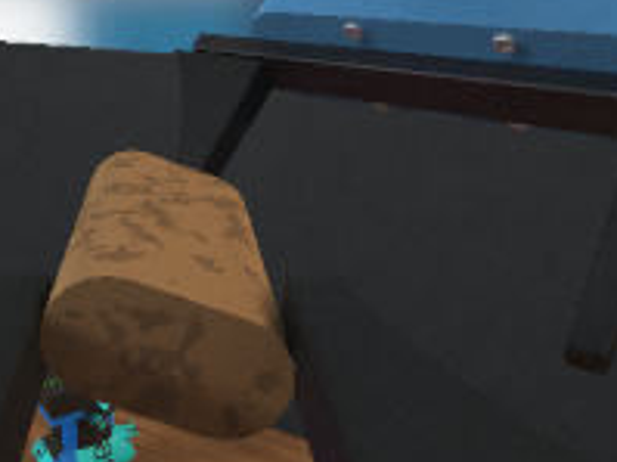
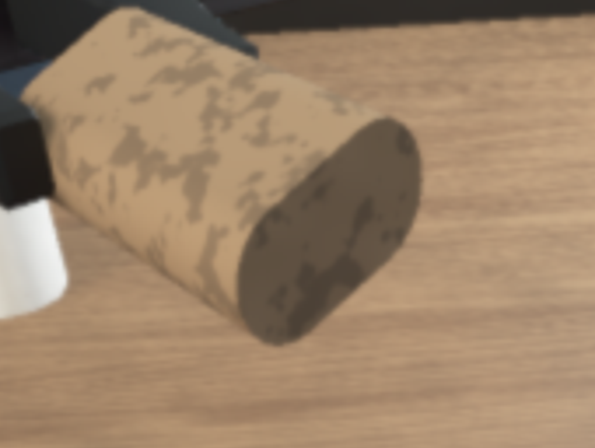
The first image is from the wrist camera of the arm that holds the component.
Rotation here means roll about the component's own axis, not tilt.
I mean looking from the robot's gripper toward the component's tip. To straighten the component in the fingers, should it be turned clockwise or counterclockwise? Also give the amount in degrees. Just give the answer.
counterclockwise, 19.5 deg
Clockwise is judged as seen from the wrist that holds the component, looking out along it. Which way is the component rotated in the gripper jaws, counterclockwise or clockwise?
clockwise
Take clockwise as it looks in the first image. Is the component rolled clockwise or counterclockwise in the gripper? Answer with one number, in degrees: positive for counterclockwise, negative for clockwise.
-19.5
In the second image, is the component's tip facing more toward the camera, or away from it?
toward
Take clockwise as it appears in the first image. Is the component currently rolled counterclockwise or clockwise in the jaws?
clockwise
